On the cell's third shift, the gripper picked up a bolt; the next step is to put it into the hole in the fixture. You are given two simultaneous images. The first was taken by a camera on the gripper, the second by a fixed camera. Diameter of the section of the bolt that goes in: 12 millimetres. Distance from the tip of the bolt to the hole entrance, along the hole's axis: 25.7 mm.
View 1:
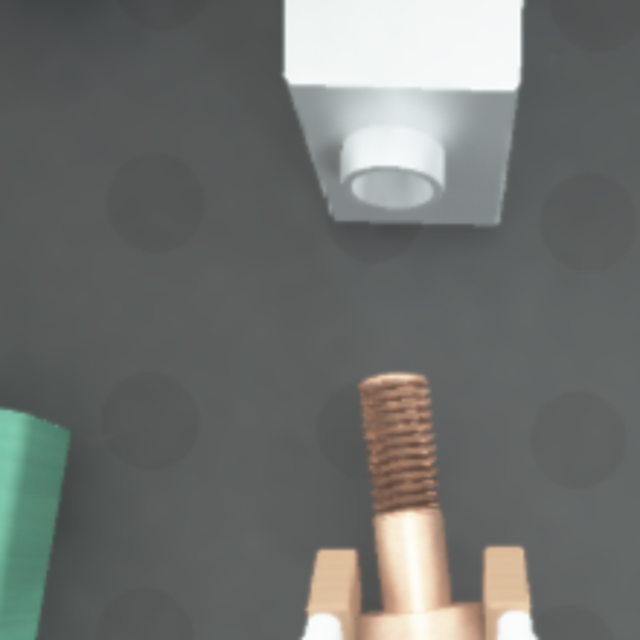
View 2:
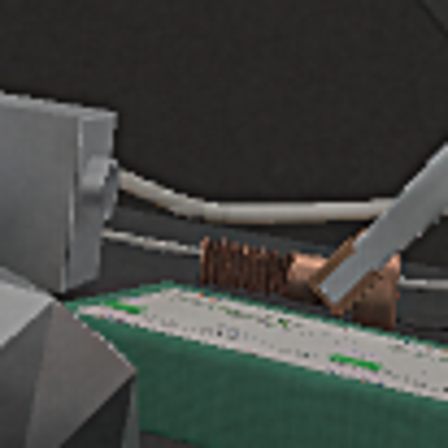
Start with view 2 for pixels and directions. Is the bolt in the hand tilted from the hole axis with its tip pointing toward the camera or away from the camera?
toward
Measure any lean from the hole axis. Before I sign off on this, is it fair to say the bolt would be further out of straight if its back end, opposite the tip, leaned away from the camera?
Yes
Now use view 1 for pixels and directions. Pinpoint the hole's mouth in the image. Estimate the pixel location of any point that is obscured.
(392, 190)
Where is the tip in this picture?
(393, 381)
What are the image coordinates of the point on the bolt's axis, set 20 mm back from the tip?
(406, 500)
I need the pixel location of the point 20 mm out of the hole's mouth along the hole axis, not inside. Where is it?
(390, 324)
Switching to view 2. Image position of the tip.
(202, 260)
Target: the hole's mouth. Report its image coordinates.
(110, 189)
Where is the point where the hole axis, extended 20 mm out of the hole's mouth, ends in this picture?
(186, 203)
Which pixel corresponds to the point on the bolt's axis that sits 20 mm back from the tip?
(282, 274)
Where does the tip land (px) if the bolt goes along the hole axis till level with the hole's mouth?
(104, 241)
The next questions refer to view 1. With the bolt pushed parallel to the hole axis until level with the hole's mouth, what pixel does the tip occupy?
(396, 226)
